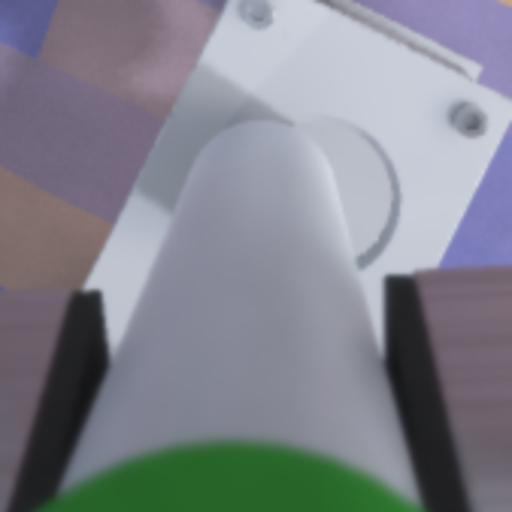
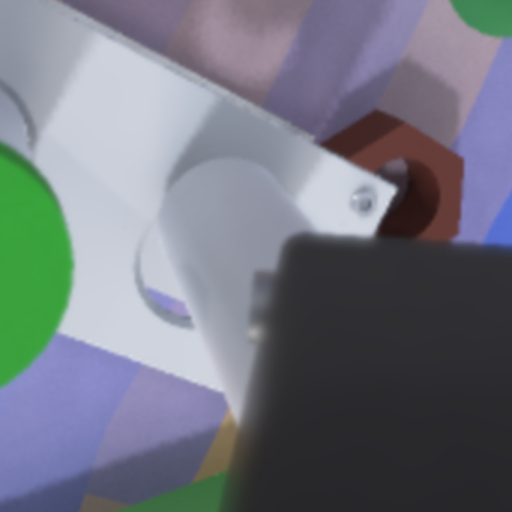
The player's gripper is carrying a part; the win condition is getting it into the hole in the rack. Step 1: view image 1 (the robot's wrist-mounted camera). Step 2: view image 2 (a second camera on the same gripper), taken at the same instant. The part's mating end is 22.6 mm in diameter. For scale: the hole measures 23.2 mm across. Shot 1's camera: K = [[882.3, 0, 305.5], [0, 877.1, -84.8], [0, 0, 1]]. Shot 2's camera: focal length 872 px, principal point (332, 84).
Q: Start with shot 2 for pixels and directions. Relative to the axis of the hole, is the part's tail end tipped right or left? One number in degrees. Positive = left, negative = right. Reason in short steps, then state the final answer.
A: Tip at (221, 217)
10 mm back along its center line: (236, 242)
If it were straight, that would be at (236, 235)
The difference has a component of 0.1 px right
At about 6.05 px/mm, that's 0.1 / 6.05 = 0.0 mm
Its tail end leans asin(0.0 / 10) = 0° that way
=> 0
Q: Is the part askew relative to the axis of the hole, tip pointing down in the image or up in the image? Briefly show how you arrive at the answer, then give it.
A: Tip at (221, 217)
10 mm back along its center line: (236, 242)
If it were straight, that would be at (236, 235)
The difference has a component of 6.7 px down in the image
At about 5.95 px/mm, that's 6.7 / 5.95 = 1.1 mm
Its tail end leans asin(1.1 / 10) = 6° that way, so its tip points up in the image
=> up
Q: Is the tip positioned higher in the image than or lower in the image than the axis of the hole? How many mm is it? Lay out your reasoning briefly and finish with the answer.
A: Tip at (221, 217), hole at (208, 259)
Gap along the axis ≈ 2.8 mm
Pushed straight in, it lands at (217, 212)
Its miss has a component of 45.4 px up in the image
Scale that way ≈ 5.48 px/mm
Offset = 45.4 / 5.48 = 8.3 mm
=> higher, 8.3 mm
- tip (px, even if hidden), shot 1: (261, 193)
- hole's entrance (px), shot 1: (317, 198)
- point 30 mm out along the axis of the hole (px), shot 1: (301, 265)
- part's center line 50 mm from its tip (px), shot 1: (252, 328)
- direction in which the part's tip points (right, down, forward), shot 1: [-0.03, 0.05, 1.00]
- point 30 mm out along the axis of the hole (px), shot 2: (256, 330)
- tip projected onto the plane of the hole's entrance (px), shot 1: (263, 188)
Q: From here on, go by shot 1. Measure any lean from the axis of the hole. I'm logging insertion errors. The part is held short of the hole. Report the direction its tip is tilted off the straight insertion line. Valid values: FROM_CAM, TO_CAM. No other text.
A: FROM_CAM
